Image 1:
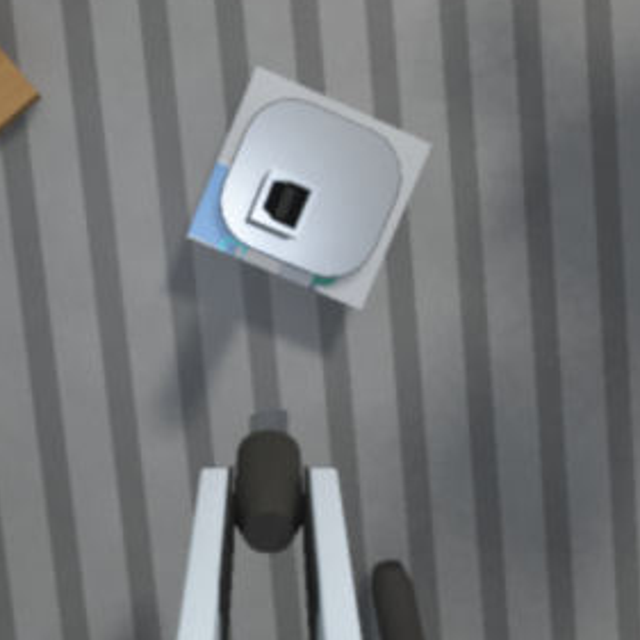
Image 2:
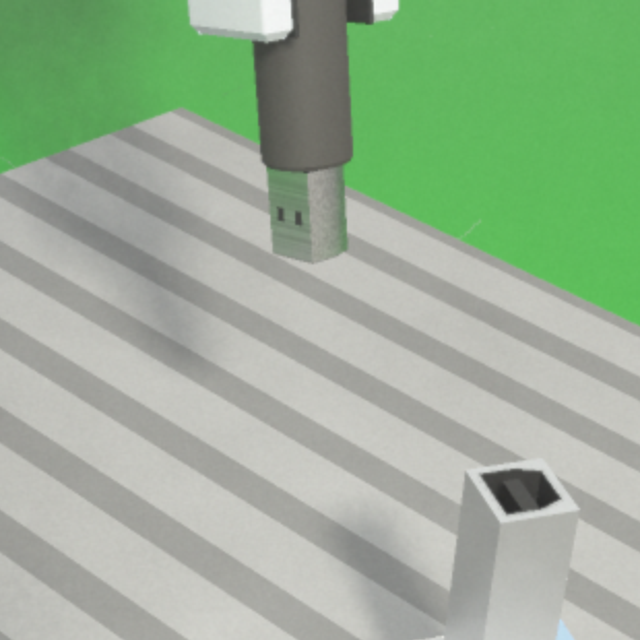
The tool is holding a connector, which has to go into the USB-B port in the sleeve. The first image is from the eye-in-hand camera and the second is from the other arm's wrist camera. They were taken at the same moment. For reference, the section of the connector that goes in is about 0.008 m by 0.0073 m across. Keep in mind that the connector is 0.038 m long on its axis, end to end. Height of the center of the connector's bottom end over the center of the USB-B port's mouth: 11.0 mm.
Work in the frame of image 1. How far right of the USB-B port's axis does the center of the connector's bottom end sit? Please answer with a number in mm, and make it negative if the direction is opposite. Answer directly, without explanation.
-4.2
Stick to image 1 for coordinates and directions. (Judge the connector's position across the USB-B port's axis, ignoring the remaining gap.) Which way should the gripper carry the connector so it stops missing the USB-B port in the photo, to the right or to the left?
It should carry it to the right.
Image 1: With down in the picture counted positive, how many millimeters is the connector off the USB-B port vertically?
44.0 mm
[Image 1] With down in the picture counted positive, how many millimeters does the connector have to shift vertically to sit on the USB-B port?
-44.0 mm
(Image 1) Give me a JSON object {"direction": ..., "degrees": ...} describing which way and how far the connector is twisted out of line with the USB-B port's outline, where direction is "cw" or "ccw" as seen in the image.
{"direction": "ccw", "degrees": 23}
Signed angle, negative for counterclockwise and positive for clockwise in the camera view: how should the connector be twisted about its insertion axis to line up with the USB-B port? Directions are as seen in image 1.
23°
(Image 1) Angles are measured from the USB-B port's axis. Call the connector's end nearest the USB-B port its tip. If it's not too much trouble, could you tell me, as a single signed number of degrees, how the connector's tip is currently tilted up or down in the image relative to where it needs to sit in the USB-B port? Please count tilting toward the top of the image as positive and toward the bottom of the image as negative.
+14°
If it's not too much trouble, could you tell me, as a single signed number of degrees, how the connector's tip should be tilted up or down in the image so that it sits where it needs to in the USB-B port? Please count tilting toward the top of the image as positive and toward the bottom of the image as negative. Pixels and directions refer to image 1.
-14°
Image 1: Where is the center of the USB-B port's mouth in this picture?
(285, 202)
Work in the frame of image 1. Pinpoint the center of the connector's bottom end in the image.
(268, 428)
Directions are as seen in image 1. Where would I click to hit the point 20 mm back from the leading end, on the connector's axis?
(268, 476)
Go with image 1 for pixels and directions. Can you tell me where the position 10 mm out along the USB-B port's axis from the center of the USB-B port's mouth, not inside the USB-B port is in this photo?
(289, 200)
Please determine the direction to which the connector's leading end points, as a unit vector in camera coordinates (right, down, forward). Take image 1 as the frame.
[0.00, -0.35, 0.94]
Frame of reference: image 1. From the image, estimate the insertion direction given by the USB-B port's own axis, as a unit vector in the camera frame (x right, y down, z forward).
[-0.07, -0.11, 0.99]
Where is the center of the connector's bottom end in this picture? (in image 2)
(313, 253)
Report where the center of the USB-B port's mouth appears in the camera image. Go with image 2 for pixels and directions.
(522, 489)
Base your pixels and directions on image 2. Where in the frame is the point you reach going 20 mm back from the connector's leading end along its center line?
(303, 98)
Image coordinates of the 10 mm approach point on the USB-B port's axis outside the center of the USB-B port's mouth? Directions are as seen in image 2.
(532, 421)
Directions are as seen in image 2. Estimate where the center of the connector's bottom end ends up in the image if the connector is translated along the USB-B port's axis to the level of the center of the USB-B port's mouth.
(309, 326)
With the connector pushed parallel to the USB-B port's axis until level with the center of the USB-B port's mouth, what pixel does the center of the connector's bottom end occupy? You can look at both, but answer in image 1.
(264, 418)
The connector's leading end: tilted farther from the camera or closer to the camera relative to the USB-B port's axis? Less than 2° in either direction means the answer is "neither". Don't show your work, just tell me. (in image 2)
Closer
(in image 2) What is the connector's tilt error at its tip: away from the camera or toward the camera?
The tip is off by 13° toward the camera.
